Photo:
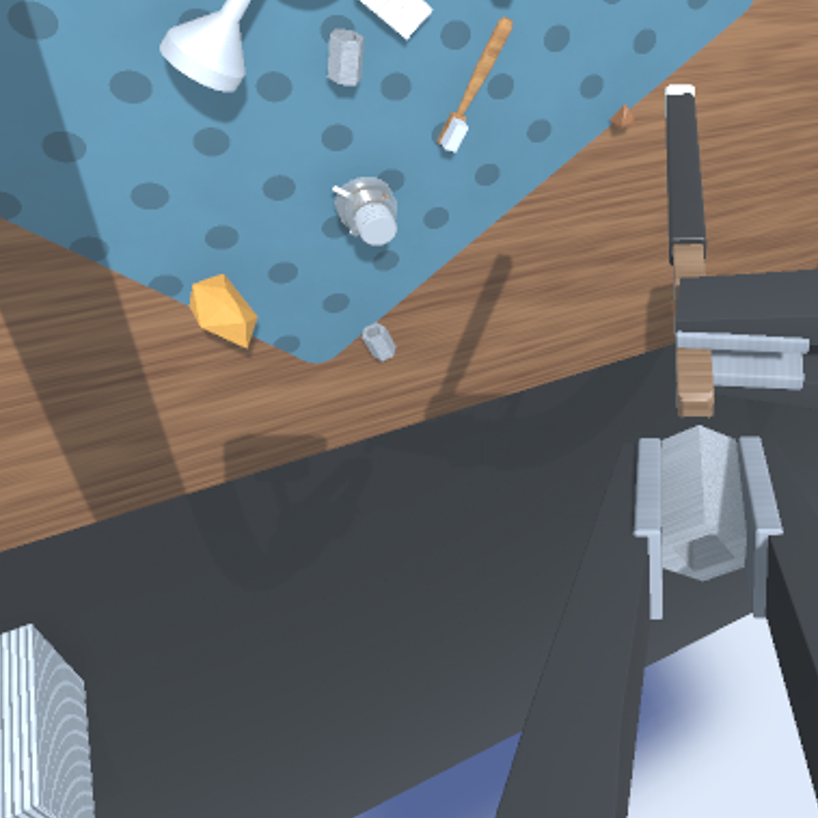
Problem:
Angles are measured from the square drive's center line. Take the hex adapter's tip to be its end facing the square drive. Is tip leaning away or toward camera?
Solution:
away

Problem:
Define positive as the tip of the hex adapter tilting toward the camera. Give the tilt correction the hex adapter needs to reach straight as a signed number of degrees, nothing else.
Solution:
6

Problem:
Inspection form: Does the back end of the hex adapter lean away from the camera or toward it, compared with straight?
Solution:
The back end leans 6° toward the camera.

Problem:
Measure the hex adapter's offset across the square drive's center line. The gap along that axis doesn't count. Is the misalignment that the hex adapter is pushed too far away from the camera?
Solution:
No

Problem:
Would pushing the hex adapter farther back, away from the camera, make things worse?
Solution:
No

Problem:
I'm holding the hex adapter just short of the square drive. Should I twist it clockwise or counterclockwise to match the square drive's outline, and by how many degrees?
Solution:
Clockwise, 30 degrees.

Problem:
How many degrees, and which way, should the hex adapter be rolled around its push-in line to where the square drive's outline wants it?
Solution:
30° clockwise.

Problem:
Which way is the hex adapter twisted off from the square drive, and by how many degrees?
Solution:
Counterclockwise, 30°
